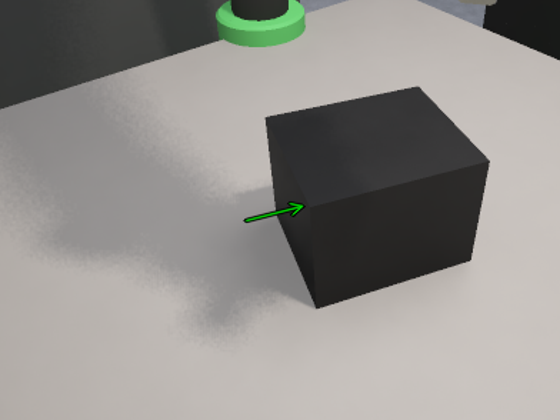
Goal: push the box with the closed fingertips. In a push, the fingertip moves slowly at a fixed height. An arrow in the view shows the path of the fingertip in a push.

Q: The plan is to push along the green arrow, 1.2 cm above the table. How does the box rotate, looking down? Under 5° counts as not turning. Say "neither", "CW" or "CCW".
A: CW
